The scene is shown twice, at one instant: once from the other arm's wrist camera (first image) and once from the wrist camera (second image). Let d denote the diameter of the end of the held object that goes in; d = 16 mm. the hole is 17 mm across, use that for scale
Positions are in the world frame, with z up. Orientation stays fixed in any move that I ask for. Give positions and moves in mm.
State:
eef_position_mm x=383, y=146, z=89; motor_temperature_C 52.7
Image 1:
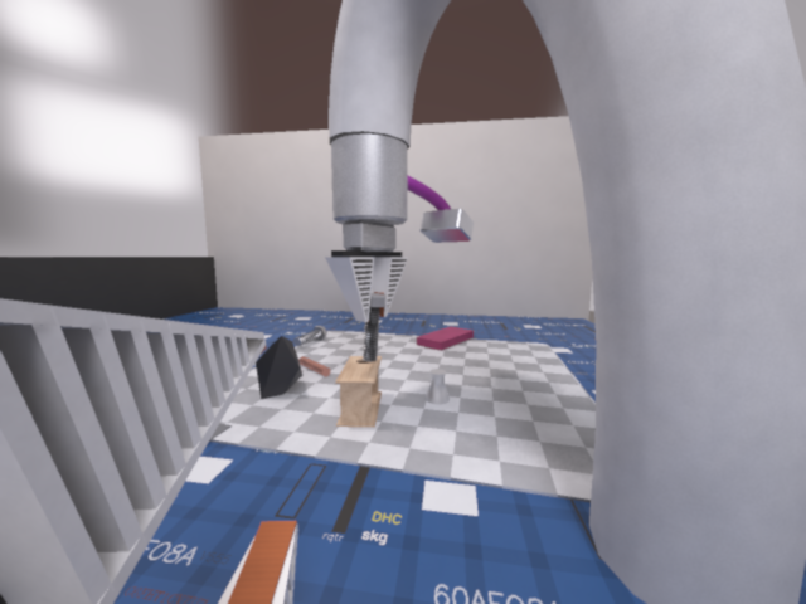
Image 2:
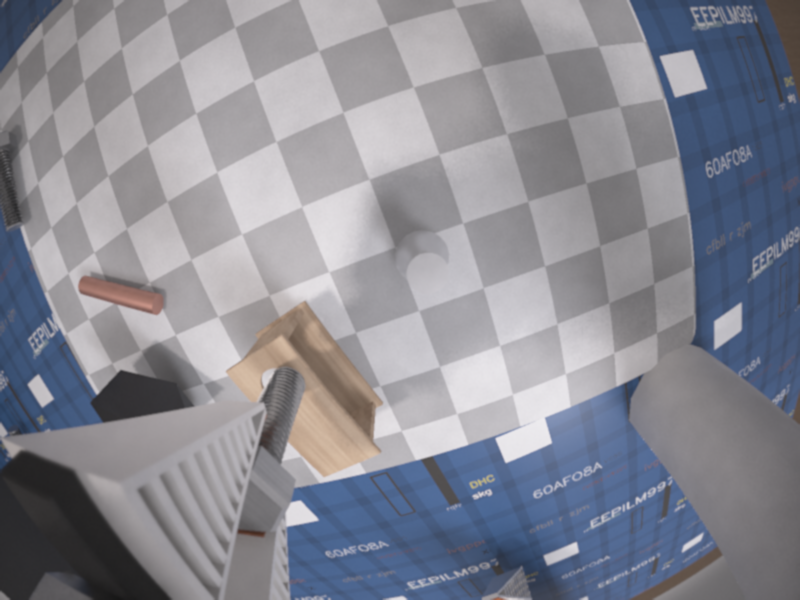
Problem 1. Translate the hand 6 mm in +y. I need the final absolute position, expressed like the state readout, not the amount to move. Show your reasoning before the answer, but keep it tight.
Now at x=383, y=146, z=89
Move by x=0, y=6, z=0
x: 383 + 0 = 383
y: 146 + 6 = 152
z: 89 + 0 = 89
So: x=383, y=152, z=89
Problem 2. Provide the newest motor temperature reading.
52.7 C
